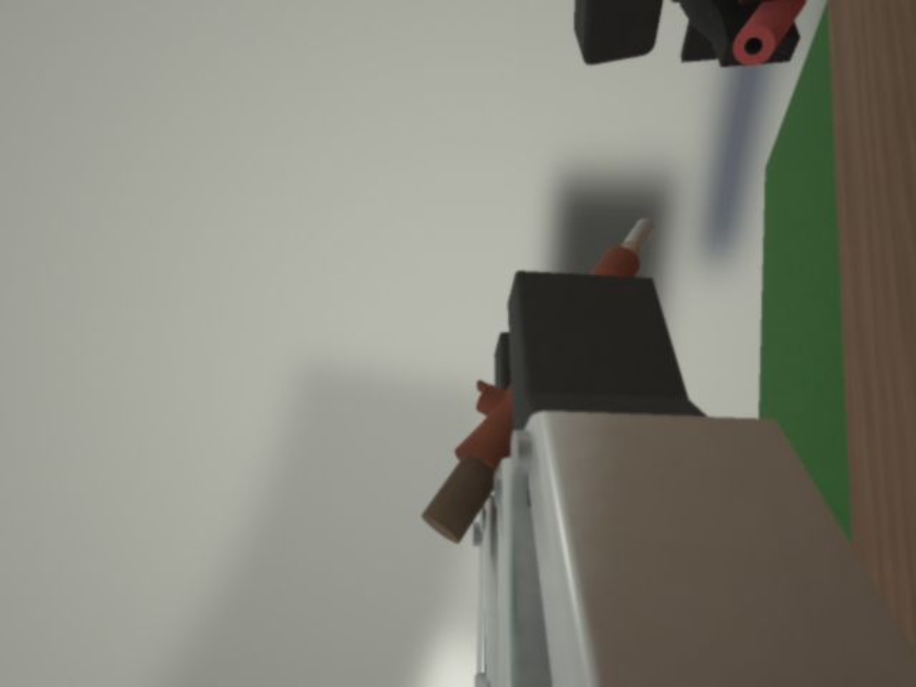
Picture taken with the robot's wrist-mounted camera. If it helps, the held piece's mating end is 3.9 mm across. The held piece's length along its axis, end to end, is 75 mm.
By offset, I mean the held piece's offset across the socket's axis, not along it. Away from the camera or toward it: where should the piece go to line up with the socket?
Away from it
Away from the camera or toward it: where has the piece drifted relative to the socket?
Toward it
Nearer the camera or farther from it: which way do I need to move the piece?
Farther from it.
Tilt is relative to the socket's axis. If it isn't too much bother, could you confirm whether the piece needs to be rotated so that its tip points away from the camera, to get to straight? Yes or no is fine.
No
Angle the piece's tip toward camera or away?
toward
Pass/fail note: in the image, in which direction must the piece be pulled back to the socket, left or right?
Left
